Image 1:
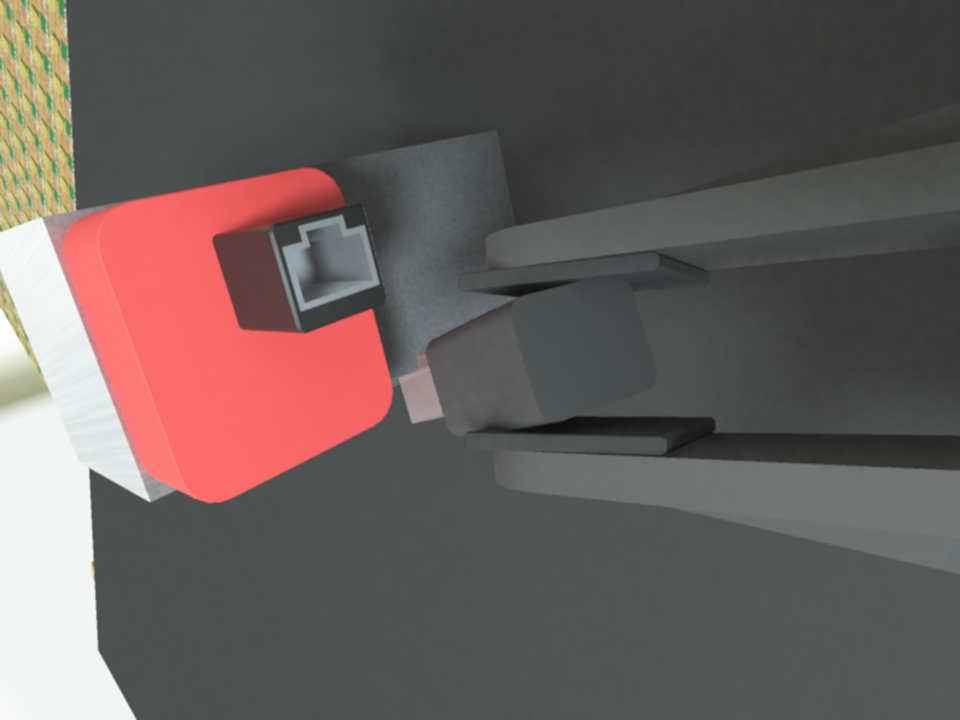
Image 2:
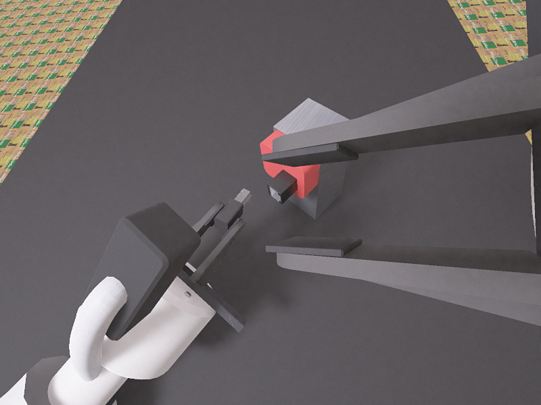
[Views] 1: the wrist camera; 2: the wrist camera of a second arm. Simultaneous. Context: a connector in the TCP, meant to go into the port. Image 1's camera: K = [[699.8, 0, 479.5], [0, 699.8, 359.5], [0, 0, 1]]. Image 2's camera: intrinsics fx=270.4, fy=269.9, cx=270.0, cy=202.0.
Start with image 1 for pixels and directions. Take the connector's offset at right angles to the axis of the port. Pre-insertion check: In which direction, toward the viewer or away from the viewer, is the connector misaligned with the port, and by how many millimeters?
Away from the viewer, 9.6 mm

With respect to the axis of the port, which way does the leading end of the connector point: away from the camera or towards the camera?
away

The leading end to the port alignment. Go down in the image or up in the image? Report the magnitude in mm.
up, 17.0 mm

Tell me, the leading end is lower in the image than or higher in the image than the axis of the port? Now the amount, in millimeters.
lower, 17.0 mm

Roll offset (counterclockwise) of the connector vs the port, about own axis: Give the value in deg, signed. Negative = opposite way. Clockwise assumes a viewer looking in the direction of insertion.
-6
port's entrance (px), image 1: (333, 266)
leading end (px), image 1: (441, 389)
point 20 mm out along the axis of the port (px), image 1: (420, 260)
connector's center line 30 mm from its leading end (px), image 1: (547, 356)
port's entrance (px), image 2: (274, 194)
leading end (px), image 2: (246, 194)
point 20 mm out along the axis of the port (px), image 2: (256, 210)
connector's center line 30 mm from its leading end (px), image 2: (226, 219)
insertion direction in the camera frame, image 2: [0.70, -0.65, 0.30]
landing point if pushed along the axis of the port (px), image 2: (258, 183)
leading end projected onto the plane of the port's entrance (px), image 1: (383, 381)
